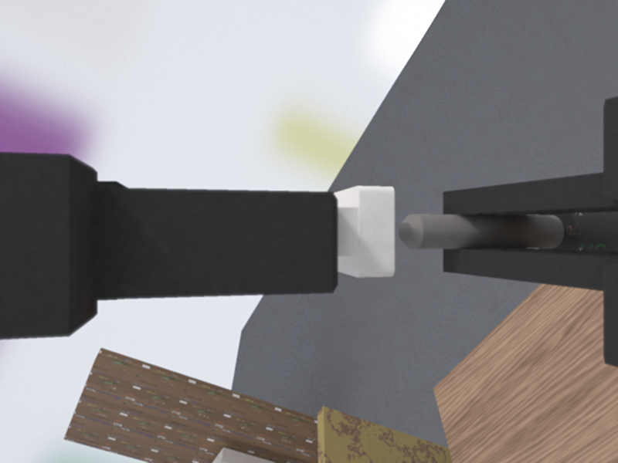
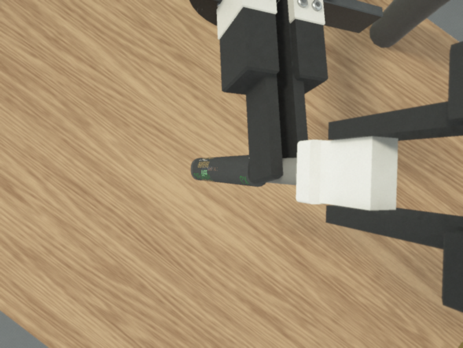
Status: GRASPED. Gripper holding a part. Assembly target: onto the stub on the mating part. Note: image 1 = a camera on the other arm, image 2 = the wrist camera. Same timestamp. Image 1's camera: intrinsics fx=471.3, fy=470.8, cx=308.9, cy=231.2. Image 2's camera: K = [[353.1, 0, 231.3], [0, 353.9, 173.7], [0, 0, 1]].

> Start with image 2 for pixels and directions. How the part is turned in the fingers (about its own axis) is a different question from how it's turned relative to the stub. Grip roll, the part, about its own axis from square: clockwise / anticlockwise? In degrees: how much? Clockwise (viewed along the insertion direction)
0°
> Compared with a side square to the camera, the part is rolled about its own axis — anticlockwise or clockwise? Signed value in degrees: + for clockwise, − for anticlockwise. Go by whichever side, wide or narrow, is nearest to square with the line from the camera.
0
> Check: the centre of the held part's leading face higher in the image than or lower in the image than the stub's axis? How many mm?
0.0 mm
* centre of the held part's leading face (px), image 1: (376, 231)
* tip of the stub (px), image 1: (404, 231)
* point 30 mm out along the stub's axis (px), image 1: (282, 231)
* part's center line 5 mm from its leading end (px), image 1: (356, 231)
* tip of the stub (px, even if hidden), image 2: (306, 171)
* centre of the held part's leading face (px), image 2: (317, 172)
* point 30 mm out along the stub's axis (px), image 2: (361, 173)
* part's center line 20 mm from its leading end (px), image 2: (355, 172)
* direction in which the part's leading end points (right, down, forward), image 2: [-0.40, -0.02, 0.92]
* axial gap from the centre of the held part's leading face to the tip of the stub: 7.2 mm
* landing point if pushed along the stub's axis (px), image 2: (306, 171)
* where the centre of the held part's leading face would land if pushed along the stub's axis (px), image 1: (404, 231)
